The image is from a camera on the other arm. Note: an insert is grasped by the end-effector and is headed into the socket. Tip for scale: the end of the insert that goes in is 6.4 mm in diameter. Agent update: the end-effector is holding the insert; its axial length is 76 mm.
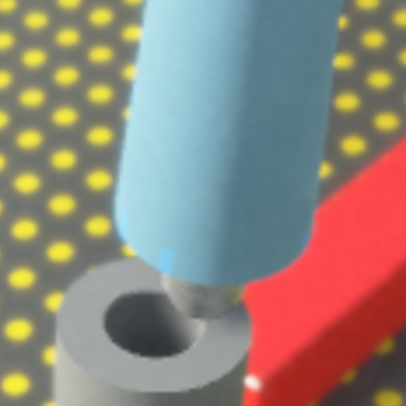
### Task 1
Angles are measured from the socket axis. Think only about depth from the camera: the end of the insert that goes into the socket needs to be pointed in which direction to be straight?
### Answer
Toward the camera

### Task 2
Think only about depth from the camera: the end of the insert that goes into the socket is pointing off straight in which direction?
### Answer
Away from the camera
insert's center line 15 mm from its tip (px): [223, 150]
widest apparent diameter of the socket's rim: 96 px
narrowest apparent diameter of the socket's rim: 66 px

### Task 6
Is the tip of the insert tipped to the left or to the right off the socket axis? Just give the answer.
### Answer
left

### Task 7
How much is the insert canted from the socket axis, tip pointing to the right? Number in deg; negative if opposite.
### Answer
-2.1
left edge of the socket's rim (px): [105, 318]
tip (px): [202, 297]
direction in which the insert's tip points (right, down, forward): [-0.01, 0.69, 0.72]
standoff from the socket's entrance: 0.3 mm
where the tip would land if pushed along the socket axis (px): [202, 300]

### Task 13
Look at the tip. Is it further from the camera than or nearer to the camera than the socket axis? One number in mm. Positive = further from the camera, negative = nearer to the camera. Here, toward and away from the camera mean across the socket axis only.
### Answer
2.8

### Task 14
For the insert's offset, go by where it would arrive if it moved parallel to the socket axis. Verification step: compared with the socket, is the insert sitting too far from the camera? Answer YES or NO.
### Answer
YES
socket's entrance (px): [153, 322]
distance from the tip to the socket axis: 4.5 mm
